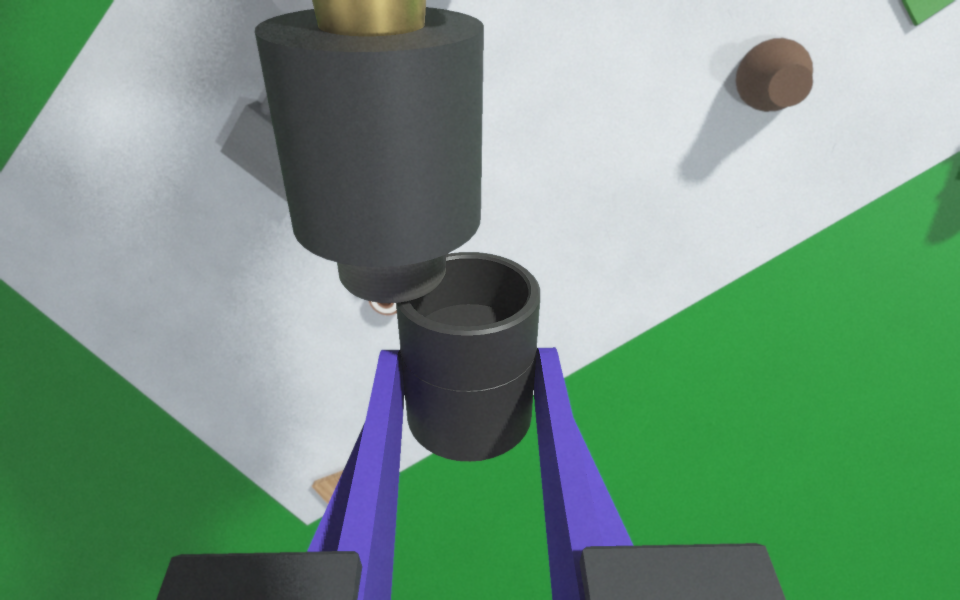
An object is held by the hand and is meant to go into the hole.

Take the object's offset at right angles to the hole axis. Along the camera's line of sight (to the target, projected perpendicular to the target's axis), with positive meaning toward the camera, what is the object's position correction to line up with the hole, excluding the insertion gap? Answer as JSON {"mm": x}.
{"mm": 3.1}

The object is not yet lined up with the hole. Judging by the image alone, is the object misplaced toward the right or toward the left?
Toward the left

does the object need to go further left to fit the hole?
no

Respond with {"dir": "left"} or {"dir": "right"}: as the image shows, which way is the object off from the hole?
{"dir": "left"}
